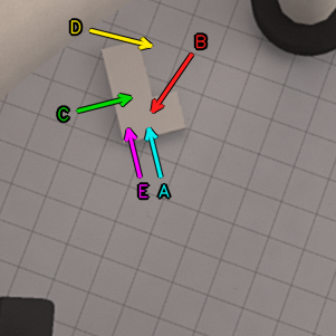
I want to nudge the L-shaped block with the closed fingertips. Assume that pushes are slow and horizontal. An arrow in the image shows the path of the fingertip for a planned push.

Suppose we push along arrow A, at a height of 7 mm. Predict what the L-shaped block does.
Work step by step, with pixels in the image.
The push goes from (160, 176) to (149, 129).
In the image, it goes mostly up.
The center of mass is at (139, 96).
The push's line passes through the center of mass.
Pushing up, through the center of mass, slides it with almost no turn.
Answer: It slides along with almost no turn.
